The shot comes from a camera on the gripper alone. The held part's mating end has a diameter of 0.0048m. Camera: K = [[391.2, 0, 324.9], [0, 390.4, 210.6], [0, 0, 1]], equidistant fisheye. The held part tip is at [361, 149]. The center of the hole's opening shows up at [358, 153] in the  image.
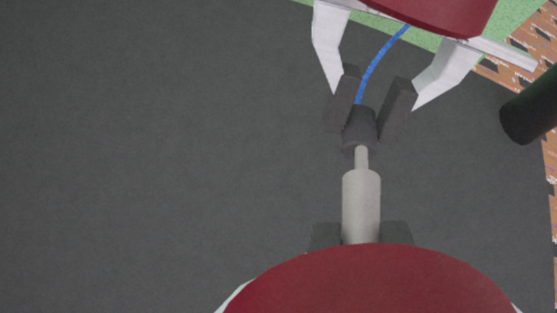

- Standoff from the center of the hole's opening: 12.1 mm

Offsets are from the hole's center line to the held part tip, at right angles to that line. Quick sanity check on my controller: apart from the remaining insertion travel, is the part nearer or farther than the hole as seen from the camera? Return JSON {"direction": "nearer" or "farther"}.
{"direction": "nearer"}

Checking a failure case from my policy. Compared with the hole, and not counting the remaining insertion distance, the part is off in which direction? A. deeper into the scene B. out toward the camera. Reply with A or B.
B
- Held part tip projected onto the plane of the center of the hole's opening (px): [360, 124]

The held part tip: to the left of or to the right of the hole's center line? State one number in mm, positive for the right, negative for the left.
1.2

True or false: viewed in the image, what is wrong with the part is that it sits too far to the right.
True
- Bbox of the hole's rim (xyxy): [352, 149, 364, 156]

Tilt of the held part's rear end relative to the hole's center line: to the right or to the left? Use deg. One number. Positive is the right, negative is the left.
-1.4

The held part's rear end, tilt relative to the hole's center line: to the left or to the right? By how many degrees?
Left, 1.4°
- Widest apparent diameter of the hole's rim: 13 px
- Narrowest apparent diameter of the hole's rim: 7 px

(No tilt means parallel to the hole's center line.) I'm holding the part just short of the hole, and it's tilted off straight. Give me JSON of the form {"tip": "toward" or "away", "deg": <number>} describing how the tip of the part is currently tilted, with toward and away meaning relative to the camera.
{"tip": "away", "deg": 3.1}

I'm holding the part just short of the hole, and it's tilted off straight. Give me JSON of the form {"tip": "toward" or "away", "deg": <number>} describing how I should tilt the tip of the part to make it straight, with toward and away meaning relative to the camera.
{"tip": "toward", "deg": 3.1}
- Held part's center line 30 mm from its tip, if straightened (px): [363, 221]
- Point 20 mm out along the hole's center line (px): [359, 193]
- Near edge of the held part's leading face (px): [361, 145]
